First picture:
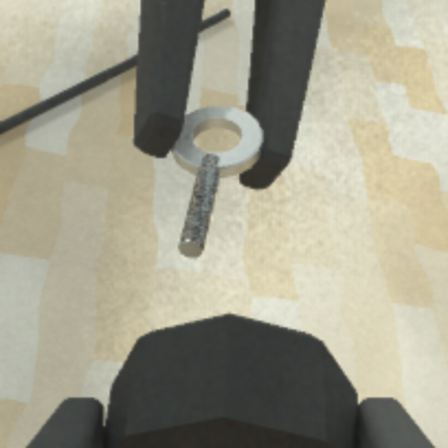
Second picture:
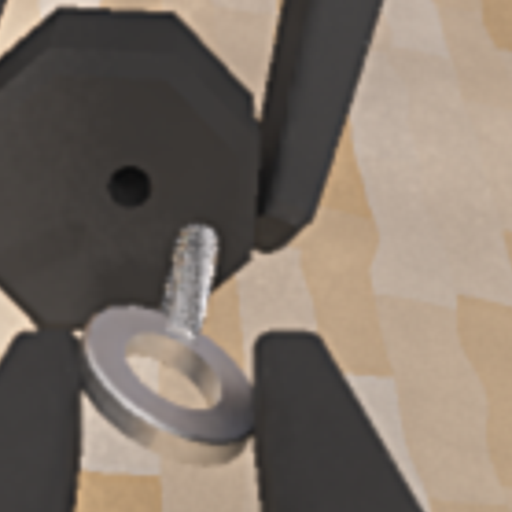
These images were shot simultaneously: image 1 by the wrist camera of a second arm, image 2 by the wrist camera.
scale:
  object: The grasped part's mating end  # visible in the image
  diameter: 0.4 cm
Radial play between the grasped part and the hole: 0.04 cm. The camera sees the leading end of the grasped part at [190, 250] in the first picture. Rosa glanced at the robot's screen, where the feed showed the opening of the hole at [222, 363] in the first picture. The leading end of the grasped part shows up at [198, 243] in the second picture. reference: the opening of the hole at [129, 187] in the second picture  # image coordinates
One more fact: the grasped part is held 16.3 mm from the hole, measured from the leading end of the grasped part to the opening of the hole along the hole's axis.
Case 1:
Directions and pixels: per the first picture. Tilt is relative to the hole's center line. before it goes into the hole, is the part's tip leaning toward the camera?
yes
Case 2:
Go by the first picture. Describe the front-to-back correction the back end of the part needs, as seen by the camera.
Leaning toward the camera
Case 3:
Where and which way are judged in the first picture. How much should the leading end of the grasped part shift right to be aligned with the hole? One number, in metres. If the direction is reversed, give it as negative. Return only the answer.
0.0059
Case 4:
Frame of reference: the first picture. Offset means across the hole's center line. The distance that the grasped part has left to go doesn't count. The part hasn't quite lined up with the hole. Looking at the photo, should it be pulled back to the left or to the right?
It should be pulled back to the right.
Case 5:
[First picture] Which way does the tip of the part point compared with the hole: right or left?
Left
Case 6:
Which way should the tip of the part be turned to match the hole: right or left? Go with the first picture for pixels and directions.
Right
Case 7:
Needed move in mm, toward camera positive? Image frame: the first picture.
-4.0 mm
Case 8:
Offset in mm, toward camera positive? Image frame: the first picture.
4.0 mm
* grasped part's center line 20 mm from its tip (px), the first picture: [212, 158]
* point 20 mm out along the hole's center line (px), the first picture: [228, 249]
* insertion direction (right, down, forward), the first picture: [-0.05, 0.63, -0.78]
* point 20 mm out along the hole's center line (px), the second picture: [125, 277]
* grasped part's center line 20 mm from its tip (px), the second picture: [173, 352]
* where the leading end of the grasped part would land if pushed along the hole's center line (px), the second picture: [194, 172]
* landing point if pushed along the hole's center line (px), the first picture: [181, 345]
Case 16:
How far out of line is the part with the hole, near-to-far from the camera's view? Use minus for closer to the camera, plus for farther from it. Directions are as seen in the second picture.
-1.7 mm
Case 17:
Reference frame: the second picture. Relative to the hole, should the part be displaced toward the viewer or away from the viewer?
Away from the viewer
